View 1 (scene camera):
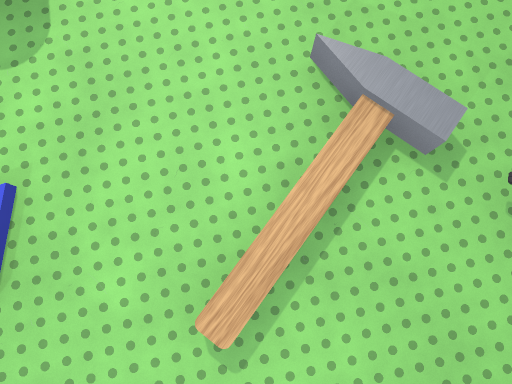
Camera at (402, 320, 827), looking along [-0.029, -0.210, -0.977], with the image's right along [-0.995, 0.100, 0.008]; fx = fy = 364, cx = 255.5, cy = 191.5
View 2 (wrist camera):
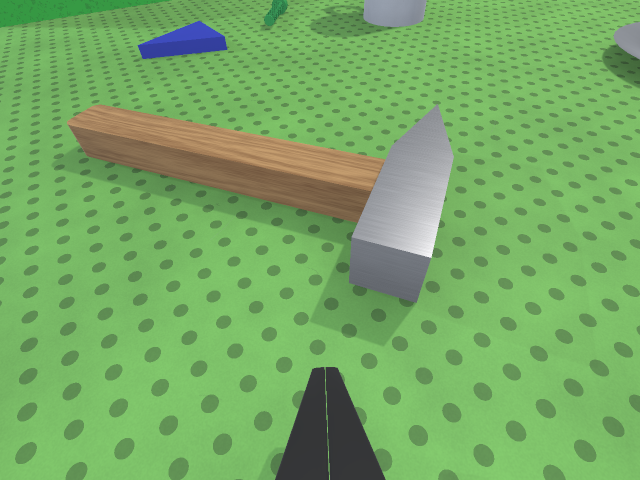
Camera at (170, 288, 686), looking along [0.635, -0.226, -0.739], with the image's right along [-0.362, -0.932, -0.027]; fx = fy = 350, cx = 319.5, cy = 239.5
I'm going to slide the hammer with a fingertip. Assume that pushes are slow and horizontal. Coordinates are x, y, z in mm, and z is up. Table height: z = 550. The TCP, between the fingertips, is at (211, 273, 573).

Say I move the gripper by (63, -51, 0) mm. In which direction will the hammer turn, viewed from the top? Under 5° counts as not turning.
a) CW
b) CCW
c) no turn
c

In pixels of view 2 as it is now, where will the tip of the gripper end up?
(376, 208)

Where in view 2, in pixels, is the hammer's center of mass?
(386, 194)

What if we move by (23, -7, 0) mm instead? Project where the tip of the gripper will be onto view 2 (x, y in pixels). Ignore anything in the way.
(319, 308)

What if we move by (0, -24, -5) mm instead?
(388, 354)

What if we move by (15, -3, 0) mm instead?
(317, 331)

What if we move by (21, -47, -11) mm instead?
(411, 295)

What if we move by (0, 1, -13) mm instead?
(322, 389)

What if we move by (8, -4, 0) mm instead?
(327, 348)

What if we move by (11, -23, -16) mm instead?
(369, 342)

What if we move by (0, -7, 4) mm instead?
(346, 360)
